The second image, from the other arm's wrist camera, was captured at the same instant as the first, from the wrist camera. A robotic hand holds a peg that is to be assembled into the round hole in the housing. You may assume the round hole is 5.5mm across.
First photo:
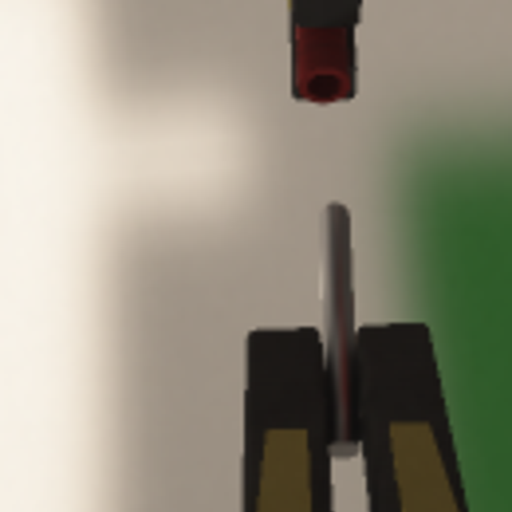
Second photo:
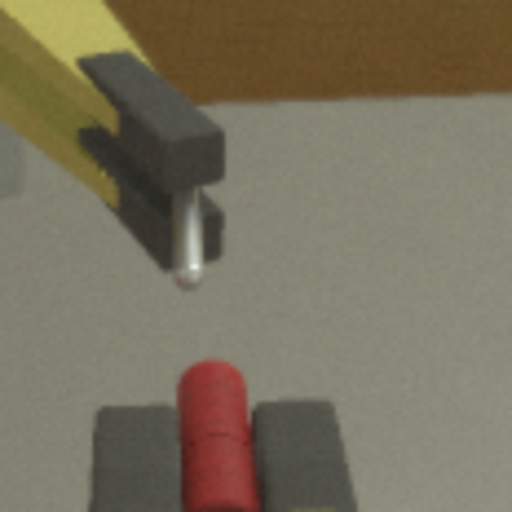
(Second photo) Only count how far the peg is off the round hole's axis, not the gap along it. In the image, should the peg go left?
No
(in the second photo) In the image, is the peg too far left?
Yes
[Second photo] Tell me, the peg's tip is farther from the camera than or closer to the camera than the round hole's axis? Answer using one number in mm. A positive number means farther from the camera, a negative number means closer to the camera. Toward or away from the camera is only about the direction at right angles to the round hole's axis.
0.2
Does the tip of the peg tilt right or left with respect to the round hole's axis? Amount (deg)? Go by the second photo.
left, 0.4°
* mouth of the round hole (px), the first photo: (324, 86)
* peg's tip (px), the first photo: (334, 205)
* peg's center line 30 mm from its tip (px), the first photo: (341, 413)
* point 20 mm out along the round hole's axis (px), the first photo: (330, 190)
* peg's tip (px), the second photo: (189, 284)
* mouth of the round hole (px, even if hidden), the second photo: (211, 389)
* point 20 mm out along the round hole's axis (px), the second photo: (204, 298)
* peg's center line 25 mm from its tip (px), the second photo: (185, 195)
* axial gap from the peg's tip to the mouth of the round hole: 24.0 mm
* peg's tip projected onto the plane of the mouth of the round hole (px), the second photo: (196, 392)
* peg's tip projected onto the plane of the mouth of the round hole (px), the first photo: (326, 78)
